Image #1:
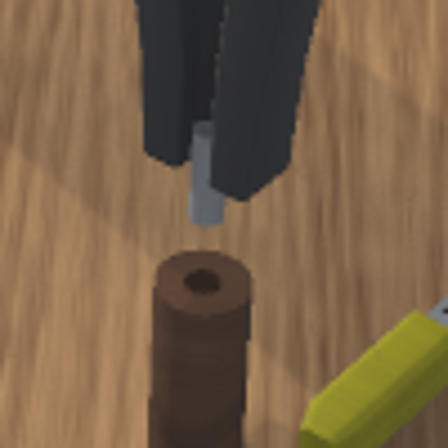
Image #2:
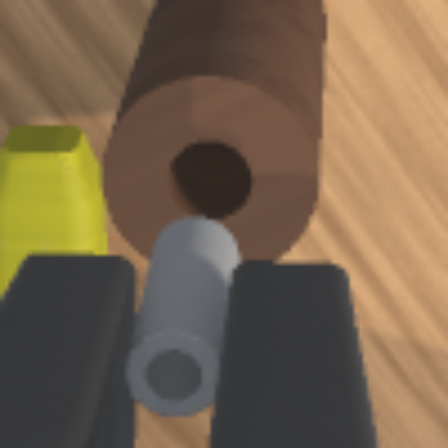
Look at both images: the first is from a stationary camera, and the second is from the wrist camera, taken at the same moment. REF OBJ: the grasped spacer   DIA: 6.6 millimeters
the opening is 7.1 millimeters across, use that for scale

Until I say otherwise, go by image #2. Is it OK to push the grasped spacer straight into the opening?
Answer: Yes. It's lined up and straight, so slide it straight in.
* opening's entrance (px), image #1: [203, 281]
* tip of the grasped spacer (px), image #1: [206, 215]
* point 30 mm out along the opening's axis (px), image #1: [209, 156]
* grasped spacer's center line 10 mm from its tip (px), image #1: [208, 172]
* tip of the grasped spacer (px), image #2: [195, 257]
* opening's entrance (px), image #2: [209, 180]
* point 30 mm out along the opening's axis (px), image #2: [181, 338]
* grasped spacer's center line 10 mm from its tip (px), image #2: [185, 313]
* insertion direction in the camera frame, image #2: [-0.03, -0.43, 0.90]
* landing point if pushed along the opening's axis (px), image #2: [210, 179]
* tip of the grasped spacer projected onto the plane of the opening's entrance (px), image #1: [202, 282]
